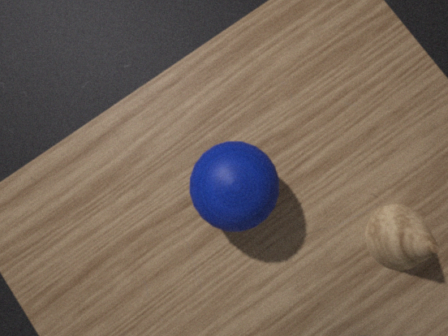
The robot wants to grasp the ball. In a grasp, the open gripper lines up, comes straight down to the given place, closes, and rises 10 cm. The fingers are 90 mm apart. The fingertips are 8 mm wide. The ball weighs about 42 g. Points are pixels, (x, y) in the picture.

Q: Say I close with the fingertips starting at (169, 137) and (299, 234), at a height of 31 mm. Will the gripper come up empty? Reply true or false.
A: false
